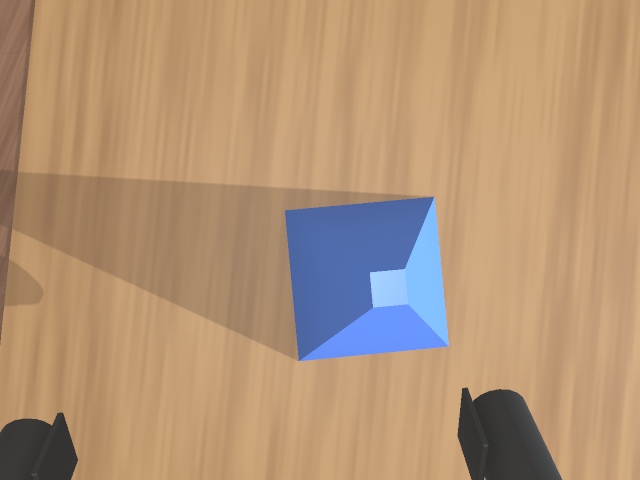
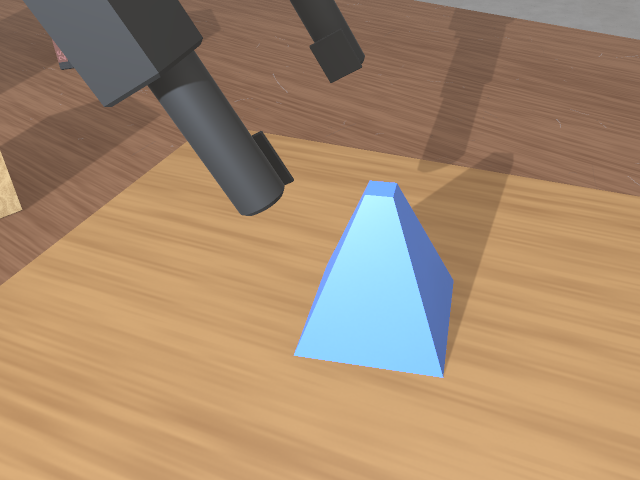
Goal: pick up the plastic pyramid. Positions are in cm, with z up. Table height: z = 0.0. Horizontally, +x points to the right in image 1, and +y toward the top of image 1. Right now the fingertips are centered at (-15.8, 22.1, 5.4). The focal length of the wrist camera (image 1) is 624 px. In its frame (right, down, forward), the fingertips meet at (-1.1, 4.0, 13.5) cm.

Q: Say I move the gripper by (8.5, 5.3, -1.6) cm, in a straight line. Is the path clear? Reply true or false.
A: false
